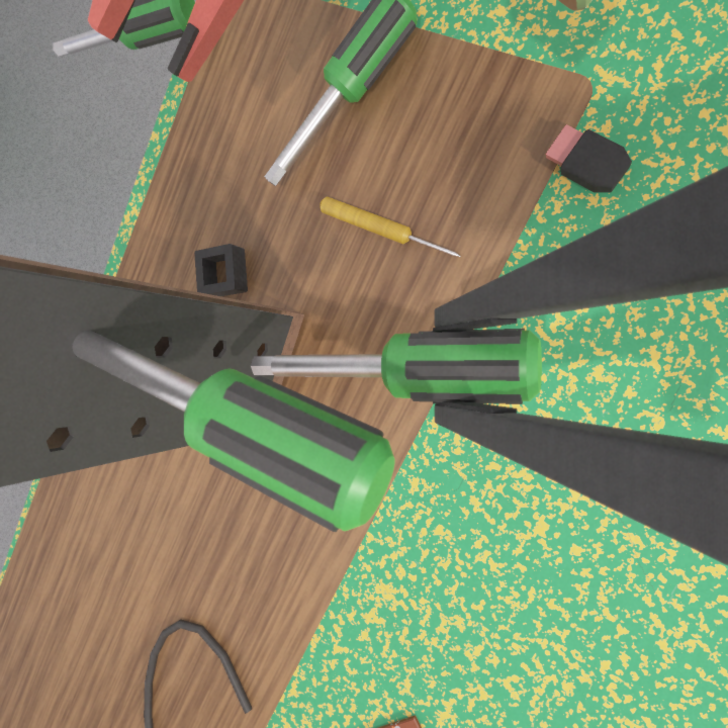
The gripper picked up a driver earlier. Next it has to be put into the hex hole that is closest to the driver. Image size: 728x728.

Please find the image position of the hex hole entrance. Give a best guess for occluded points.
[220, 349]
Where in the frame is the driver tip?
[255, 365]
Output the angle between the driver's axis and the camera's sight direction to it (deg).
55
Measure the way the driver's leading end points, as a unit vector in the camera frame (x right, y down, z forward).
[-0.92, 0.00, 0.40]
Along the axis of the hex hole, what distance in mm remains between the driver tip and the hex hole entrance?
16.8 mm
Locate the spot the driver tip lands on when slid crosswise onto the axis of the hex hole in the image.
[252, 364]
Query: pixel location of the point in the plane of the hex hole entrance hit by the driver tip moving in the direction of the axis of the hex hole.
[223, 351]
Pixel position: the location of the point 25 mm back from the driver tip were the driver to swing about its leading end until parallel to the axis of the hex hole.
[307, 388]
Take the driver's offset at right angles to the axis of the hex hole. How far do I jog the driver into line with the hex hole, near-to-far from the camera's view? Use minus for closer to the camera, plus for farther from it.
-2.7 mm
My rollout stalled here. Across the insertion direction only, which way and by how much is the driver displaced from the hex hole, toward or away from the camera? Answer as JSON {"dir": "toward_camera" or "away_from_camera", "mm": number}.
{"dir": "away_from_camera", "mm": 2.7}
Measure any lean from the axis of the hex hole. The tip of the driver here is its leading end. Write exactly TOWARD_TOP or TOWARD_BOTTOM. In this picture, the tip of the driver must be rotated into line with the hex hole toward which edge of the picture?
TOWARD_TOP
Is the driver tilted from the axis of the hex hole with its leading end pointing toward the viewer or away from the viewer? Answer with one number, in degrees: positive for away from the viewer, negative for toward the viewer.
7
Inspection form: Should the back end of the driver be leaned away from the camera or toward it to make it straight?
The back end should be leaned 7° away from the camera.
